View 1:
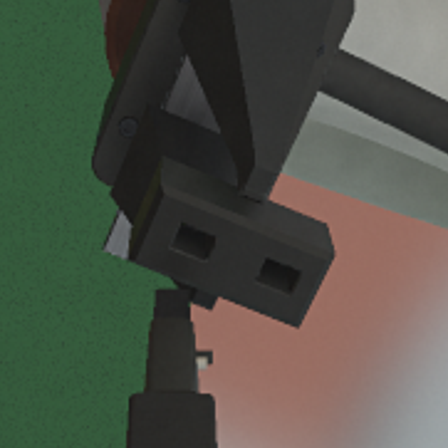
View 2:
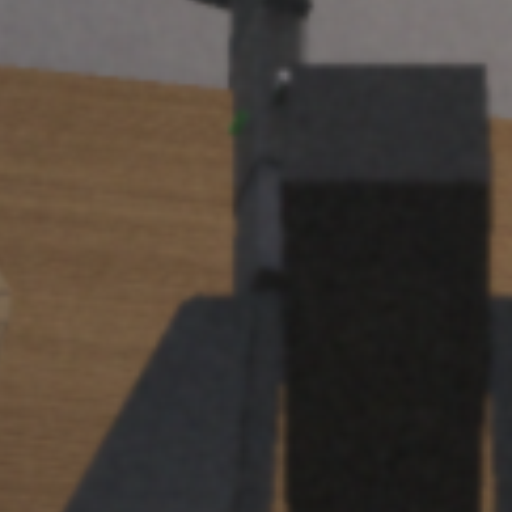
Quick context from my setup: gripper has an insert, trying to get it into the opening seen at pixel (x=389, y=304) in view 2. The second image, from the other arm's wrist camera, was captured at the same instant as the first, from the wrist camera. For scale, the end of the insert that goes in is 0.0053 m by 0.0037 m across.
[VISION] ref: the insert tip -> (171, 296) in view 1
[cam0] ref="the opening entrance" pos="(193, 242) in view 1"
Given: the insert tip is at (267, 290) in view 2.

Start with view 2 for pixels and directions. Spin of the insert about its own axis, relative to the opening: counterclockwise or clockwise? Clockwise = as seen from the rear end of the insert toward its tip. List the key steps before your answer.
Across its tip, its midline runs from (250, 285) to (284, 296)
Matched to the opening, that would run from (249, 291) to (285, 290)
So it's rolled about 22° counterclockwise
=> Counterclockwise
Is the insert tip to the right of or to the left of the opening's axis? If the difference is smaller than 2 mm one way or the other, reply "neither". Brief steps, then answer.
Tip at (267, 290), opening at (389, 304)
Gap along the axis ≈ 1.3 mm
Pushed straight in, it lands at (266, 300)
Its miss has a component of 122.6 px left
Scale that way ≈ 13.59 px/mm
Offset = 122.6 / 13.59 = 9.0 mm
=> Left
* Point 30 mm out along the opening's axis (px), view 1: (193, 317)
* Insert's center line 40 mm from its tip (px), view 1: (171, 426)
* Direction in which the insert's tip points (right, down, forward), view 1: [-0.02, -0.42, 0.91]
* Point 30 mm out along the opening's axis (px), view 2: (390, 95)
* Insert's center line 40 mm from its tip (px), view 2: (269, 15)
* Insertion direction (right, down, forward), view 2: [0.00, 0.46, -0.89]
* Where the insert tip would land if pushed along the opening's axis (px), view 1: (172, 293)
